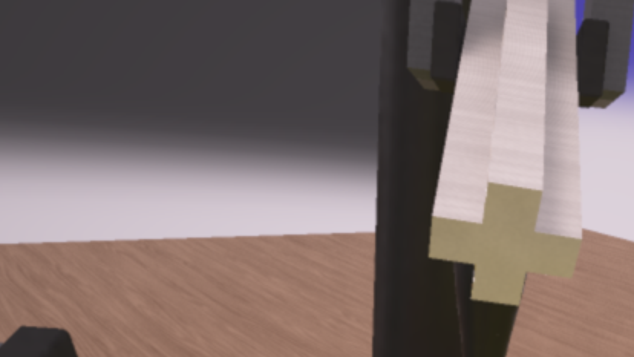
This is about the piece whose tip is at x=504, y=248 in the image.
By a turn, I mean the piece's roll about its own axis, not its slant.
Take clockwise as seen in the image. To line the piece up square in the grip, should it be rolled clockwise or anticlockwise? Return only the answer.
Anticlockwise
